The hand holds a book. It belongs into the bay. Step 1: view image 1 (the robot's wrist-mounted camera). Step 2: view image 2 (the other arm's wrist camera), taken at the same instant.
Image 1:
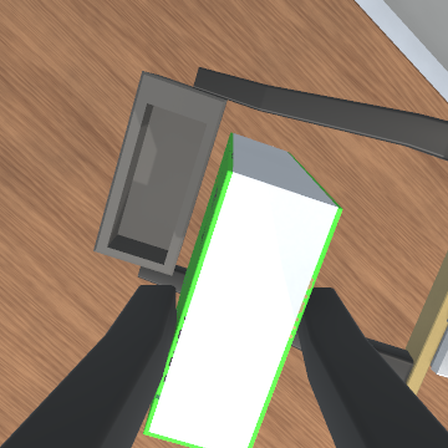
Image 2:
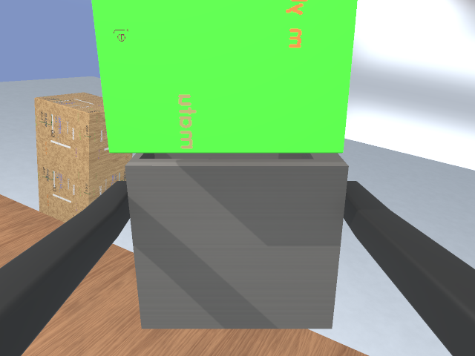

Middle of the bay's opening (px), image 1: (155, 187)
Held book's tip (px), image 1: (235, 216)
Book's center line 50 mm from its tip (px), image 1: (236, 246)
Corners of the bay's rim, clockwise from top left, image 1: (147, 103), (207, 123), (163, 265), (107, 247)
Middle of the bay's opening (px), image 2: (227, 149)
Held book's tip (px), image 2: (227, 141)
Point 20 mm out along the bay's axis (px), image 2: (226, 92)
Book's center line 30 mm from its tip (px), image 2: (226, 21)
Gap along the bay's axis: 11.0 mm
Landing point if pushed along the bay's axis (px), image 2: (227, 180)
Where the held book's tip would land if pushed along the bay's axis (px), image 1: (235, 210)
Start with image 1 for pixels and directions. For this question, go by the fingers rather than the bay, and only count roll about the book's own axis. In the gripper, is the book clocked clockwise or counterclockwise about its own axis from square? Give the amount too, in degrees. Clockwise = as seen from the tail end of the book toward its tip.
Clockwise, 17°
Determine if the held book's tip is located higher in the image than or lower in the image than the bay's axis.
Lower
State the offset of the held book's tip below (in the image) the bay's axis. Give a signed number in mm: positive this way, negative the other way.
9.3
